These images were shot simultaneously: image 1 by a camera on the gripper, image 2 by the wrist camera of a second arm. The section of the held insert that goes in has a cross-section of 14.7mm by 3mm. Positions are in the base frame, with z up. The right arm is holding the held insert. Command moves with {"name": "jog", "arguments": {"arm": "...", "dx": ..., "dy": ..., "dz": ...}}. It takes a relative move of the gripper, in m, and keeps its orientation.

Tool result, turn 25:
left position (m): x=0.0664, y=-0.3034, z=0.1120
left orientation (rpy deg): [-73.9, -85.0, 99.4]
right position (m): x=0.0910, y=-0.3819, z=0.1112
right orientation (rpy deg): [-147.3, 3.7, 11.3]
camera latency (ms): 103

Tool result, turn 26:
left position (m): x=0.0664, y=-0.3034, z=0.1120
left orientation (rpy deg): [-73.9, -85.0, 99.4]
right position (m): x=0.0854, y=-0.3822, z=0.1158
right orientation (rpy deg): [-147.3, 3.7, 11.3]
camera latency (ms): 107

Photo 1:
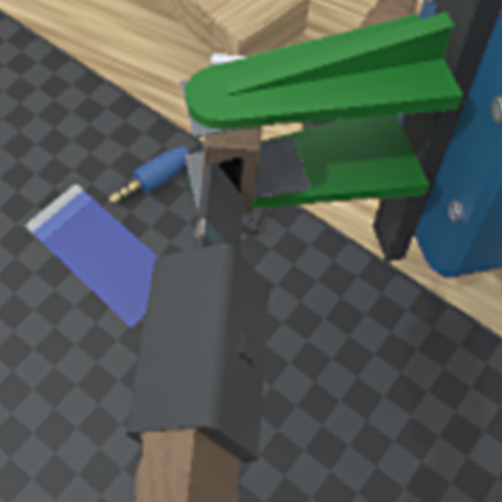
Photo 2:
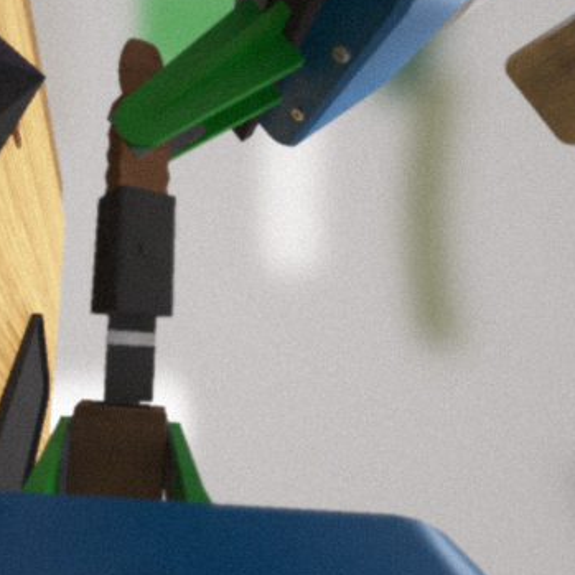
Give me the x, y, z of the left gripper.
x=0.0664, y=-0.3034, z=0.1120

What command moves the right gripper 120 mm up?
{"name": "jog", "arguments": {"arm": "right", "dx": 0.0000, "dy": 0.0000, "dz": 0.1200}}

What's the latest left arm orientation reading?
[-73.9, -85.0, 99.4]

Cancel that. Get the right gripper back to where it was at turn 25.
{"name": "jog", "arguments": {"arm": "right", "dx": 0.0056, "dy": 0.0003, "dz": -0.0046}}
